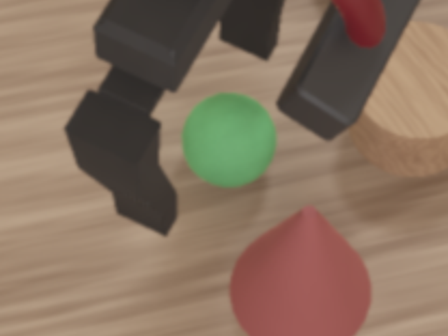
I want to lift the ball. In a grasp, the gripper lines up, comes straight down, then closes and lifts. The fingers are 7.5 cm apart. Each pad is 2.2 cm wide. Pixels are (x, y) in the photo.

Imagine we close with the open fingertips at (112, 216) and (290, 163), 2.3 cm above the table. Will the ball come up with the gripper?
No.
